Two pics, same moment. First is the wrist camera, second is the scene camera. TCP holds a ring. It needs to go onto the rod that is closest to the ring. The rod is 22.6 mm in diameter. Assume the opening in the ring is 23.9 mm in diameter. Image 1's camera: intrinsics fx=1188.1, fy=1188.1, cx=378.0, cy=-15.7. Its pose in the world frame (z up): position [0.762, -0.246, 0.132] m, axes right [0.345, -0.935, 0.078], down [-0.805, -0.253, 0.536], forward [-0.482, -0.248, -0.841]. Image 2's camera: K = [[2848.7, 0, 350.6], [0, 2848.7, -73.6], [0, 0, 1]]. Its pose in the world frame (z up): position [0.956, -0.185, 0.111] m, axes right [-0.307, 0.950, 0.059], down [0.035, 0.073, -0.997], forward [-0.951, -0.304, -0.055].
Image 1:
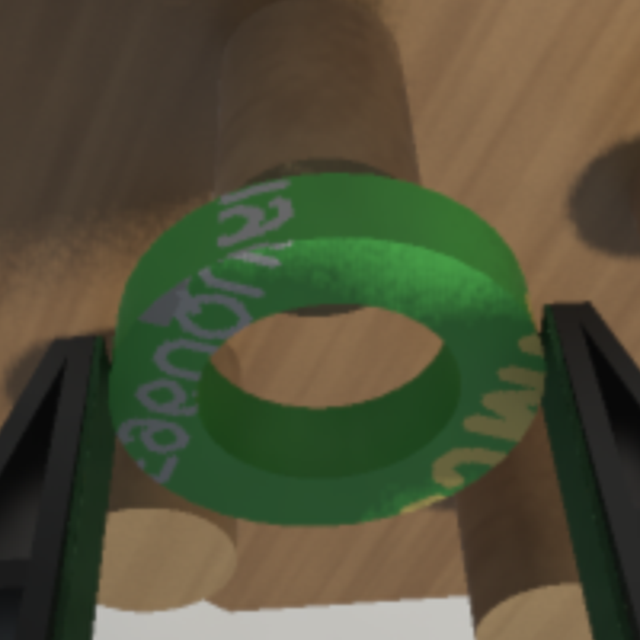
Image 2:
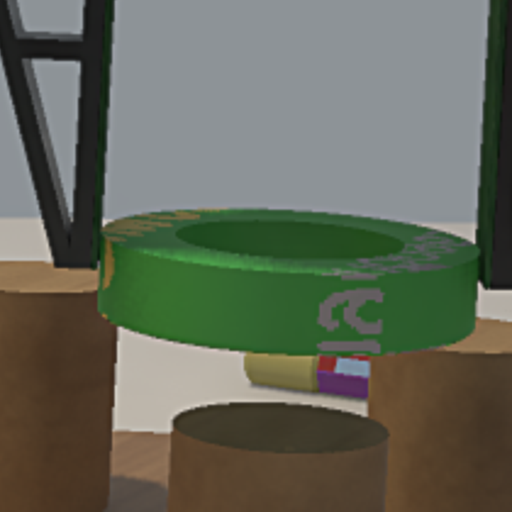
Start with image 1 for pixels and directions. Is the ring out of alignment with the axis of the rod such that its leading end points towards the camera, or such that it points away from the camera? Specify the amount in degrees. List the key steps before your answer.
Leading end at (325, 326)
10 mm back along its center line: (330, 414)
If it were straight, that would be at (330, 413)
The difference has a component of 0.1 px away from the camera
At about 7.33 px/mm, that's 0.1 / 7.33 = 0.0 mm
Its back end leans asin(0.0 / 10) = 0° that way
Final answer: 0 degrees
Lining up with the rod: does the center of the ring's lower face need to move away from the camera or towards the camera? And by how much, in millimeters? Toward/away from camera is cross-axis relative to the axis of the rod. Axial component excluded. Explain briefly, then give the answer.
Image 1: leading end at (325, 326), rod at (320, 241)
Image 2: leading end at (286, 317), rod at (280, 426)
Let g be the gap along the axis, d the offset away from image 1's camera, and s the offset to the right in image 1
s ≈ 0.1 mm
In image 1 it looks 7.9 mm out along the axis: 0.7 g + 0.71 d = 7.9
In image 2 it looks 11.2 mm out along the axis: 0.97 g + 0.23 d - 0.01 s = 11.2
Solving: g = 11.6 mm, d = -0.3 mm
Final answer: 0.3 mm away
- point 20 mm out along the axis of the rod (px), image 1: (328, 401)
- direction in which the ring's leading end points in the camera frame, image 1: [-0.08, -0.54, 0.84]
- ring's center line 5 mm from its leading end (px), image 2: (289, 269)
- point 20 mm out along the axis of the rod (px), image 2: (291, 235)
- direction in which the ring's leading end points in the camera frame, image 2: [-0.06, 1.00, 0.05]
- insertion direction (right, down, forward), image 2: [-0.06, 1.00, 0.06]
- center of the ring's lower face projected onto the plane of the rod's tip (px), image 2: (279, 427)
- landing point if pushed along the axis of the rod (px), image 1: (321, 239)
